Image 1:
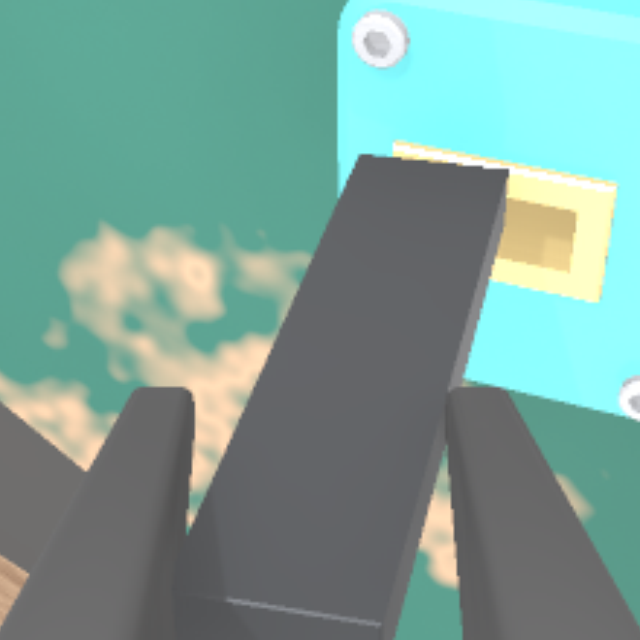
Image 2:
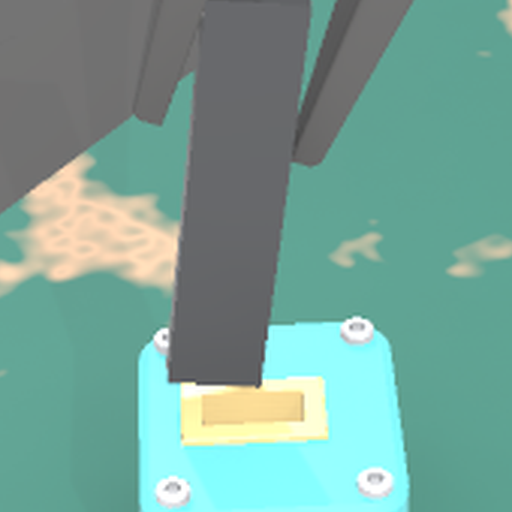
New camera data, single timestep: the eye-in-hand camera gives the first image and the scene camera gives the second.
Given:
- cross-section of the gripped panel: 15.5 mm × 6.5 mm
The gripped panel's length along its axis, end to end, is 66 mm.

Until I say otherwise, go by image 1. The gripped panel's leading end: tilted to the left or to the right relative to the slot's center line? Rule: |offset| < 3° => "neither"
Left

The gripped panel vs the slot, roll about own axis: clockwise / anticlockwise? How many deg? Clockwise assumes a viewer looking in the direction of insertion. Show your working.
Across its leading end, its midline runs from (359, 180) to (506, 196)
Matched to the slot, that would run from (359, 179) to (506, 198)
So it's rolled about 1° anticlockwise
Answer: 1° anticlockwise

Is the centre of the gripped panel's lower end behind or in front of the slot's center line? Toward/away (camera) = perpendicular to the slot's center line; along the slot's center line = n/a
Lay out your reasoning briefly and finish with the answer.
Image 1: leading end at (432, 188), slot at (495, 226)
Image 2: leading end at (213, 375), slot at (253, 407)
Let g be the gap along the axis, d the offset away from image 1's camera, and s the offset to the right in image 1
s ≈ -7.7 mm
In image 1 it looks -0.6 mm out along the axis: 0.61 g + 0.79 d + 0.03 s = -0.6
In image 2 it looks 5.6 mm out along the axis: 0.76 g - 0.61 d - 0.21 s = 5.6
Solving: g = 3.0 mm, d = -2.8 mm
Answer: In front

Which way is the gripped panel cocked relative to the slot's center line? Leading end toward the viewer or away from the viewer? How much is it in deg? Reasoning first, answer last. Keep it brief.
Leading end at (432, 188)
50 mm back along its center line: (324, 492)
If it were straight, that would be at (243, 520)
The difference has a component of 55.8 px toward the viewer
At about 7.96 px/mm, that's 55.8 / 7.96 = 7.0 mm
Its tail end leans asin(7.0 / 50) = 8° that way, so its leading end points away from the viewer
Answer: 8° away
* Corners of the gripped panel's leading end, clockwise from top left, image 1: (359, 152), (509, 168), (504, 224), (358, 208)
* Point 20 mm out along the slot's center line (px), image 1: (438, 341)
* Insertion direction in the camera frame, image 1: [0.36, -0.66, 0.66]
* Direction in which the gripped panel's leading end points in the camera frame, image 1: [0.23, -0.61, 0.76]
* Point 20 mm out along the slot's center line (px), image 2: (250, 310)
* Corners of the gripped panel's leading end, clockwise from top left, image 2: (165, 362), (258, 366), (260, 388), (167, 384)
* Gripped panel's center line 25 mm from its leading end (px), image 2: (228, 243)
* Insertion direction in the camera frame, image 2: [0.08, 0.70, 0.71]
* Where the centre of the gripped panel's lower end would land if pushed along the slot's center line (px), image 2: (213, 389)
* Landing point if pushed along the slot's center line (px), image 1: (441, 173)

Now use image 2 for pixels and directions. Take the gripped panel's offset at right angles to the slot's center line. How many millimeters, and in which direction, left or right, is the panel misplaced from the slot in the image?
6.4 mm, left

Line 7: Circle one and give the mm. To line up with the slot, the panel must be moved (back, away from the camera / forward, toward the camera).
Forward, toward the camera, 5.2 mm

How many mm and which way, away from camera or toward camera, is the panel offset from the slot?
5.2 mm away from the camera.

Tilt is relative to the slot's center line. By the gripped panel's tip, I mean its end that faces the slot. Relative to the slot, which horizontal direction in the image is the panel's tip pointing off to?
Left

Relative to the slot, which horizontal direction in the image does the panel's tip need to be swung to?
Right
